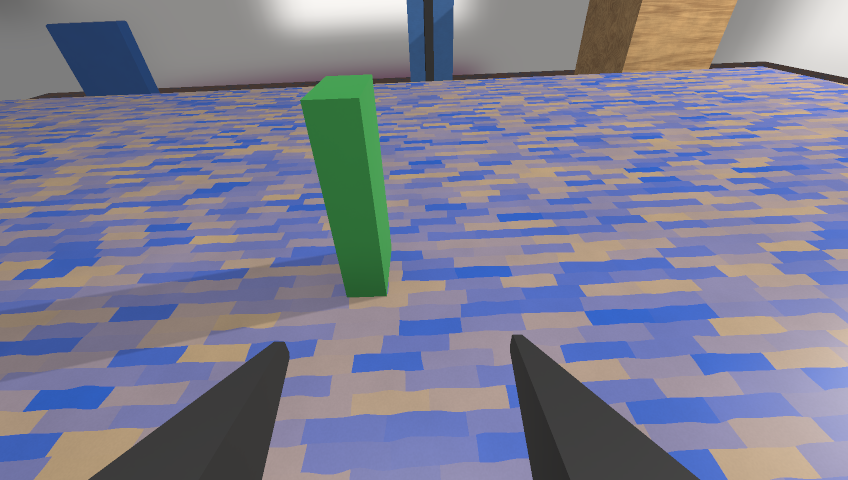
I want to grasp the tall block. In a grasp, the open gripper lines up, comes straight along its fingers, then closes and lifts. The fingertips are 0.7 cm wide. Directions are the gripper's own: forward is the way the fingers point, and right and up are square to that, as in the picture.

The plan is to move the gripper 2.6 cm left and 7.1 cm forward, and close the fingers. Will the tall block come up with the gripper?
No

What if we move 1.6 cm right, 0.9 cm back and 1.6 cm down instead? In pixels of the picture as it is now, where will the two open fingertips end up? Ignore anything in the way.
[344, 404] and [563, 398]
